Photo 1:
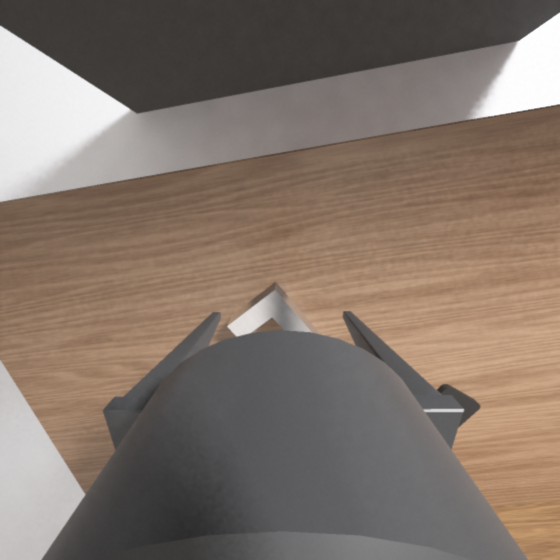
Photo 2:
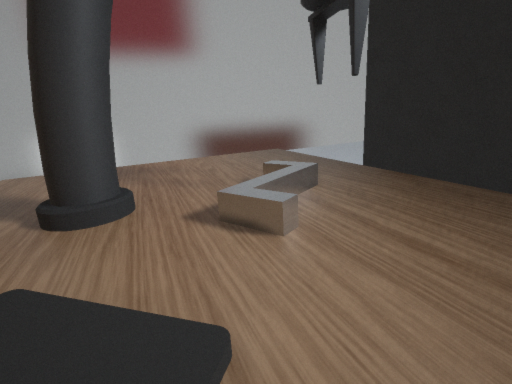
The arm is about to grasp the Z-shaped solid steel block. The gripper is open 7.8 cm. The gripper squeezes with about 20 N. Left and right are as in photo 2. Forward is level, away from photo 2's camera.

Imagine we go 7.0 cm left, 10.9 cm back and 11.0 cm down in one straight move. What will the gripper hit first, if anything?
The Z-shaped solid steel block
